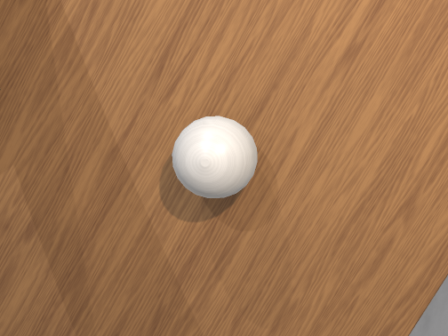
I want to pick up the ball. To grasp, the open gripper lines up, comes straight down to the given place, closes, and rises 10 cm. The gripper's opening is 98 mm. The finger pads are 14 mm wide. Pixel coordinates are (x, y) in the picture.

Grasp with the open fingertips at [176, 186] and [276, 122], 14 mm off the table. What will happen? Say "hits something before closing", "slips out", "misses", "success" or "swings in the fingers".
success
